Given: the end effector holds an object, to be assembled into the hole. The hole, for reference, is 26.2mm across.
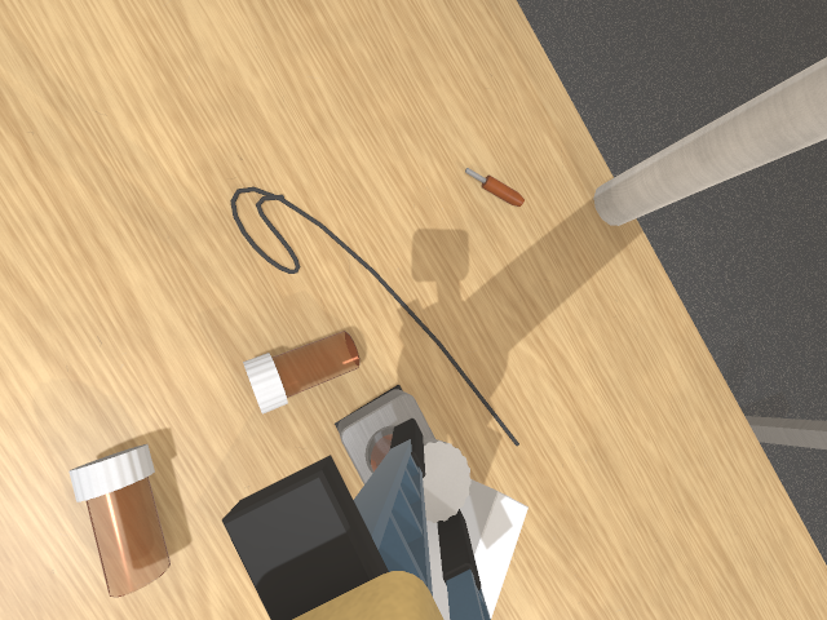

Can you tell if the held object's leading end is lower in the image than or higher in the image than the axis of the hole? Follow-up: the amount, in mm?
Higher, 0.2 mm
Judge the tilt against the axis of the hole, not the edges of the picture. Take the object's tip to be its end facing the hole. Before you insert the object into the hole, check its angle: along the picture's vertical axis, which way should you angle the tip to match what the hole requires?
Up
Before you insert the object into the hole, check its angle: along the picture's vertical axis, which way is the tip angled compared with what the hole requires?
Down
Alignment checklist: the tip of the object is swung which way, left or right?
left
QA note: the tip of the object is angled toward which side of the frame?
Left
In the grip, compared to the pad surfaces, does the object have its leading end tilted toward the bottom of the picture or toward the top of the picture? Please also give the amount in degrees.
0 deg
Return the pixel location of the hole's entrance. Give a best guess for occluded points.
[391, 452]
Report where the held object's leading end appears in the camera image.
[392, 457]
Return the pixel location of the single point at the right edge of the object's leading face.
[411, 455]
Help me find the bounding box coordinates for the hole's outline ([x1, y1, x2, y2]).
[368, 428, 414, 477]
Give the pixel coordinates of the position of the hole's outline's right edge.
[414, 451]
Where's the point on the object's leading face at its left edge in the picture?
[372, 459]
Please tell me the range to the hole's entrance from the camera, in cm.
23.4 cm
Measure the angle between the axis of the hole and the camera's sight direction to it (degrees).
17 deg
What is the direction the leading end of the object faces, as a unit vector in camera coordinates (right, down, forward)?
[-0.35, 0.18, 0.92]
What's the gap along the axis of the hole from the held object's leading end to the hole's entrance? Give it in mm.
10.0 mm
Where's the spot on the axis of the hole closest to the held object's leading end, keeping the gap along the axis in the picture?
[395, 457]
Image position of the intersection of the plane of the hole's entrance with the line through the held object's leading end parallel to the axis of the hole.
[388, 452]
